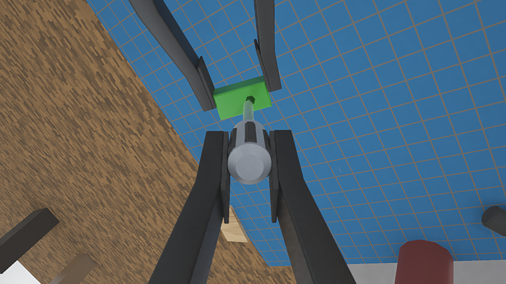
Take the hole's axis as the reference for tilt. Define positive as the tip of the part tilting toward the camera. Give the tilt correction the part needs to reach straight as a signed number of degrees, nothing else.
7

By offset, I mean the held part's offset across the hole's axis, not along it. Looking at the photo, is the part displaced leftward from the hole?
Yes
